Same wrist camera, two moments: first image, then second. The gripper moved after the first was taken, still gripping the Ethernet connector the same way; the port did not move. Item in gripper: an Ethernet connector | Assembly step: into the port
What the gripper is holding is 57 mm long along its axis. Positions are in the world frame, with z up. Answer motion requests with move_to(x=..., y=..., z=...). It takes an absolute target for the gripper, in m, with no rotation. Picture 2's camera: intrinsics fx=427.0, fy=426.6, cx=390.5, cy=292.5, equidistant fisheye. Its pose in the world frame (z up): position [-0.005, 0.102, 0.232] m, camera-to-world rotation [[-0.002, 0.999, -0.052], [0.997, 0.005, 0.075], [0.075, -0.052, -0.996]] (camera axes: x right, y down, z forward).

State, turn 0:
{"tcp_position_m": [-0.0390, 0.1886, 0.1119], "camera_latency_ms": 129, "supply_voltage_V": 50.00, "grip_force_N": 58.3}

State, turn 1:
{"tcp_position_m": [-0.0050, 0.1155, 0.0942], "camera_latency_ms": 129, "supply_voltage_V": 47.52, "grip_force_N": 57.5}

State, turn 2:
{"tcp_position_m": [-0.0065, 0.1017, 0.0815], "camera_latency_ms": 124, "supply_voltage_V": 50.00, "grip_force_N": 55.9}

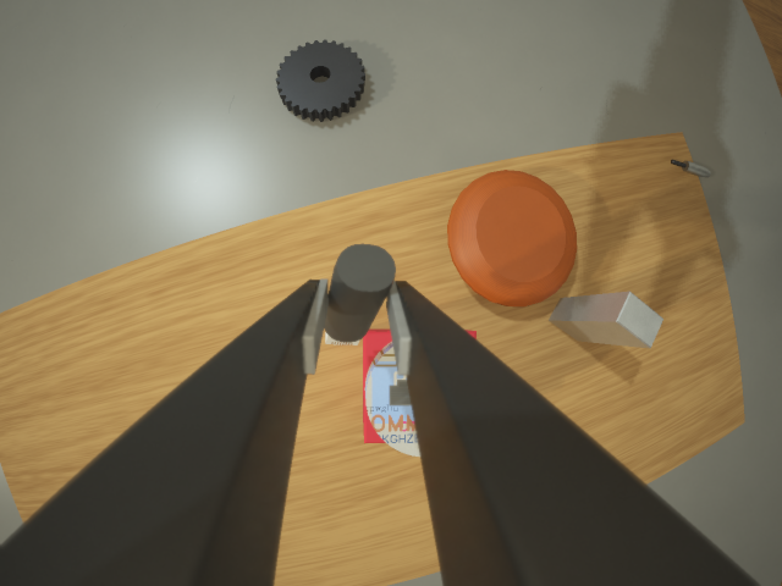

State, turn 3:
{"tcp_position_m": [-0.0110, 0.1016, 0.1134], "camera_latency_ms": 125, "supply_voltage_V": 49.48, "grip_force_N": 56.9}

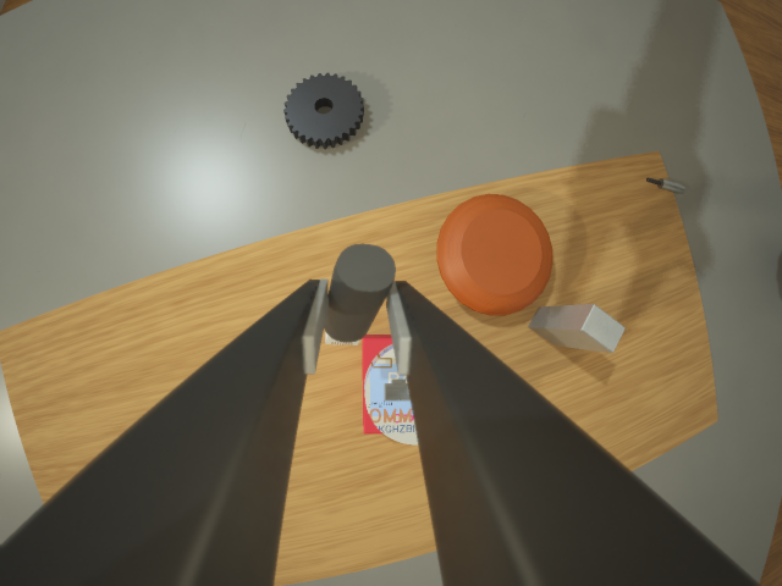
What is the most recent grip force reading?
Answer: 56.9 N
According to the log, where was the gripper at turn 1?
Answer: [-0.0050, 0.1155, 0.0942]
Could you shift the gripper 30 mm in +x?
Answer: move_to(x=0.0190, y=0.1016, z=0.1134)
